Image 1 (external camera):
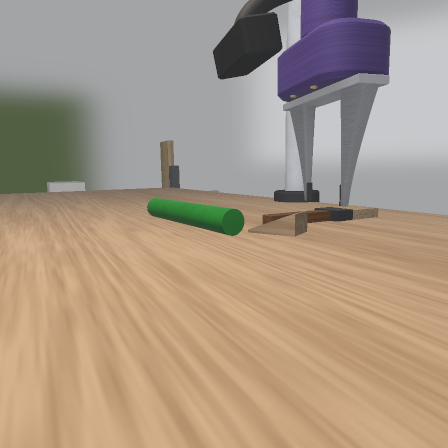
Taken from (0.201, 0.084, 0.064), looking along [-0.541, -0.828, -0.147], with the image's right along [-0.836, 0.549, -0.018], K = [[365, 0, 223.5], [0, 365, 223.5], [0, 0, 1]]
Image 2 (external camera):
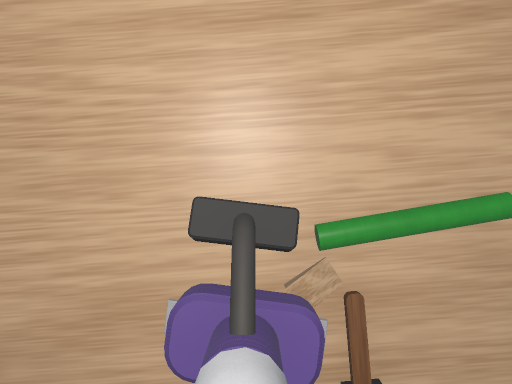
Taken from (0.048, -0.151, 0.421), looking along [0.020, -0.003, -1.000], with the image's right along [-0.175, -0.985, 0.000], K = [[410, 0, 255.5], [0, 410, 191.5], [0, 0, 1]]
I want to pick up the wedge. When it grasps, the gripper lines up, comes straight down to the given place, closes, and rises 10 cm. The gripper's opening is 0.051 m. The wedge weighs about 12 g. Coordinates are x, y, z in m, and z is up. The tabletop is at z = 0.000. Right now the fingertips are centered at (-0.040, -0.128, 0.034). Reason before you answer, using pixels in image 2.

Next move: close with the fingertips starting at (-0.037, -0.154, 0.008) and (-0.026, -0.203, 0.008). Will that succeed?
Open fingertips: (273, 284) and (320, 264)
Their height above the table: 0.008 m
Way in: clear.
The fingers overlap it by 0.007 m from their tips.
They meet a corner or a slope.
That's too steep for friction to hold.
Answer: No
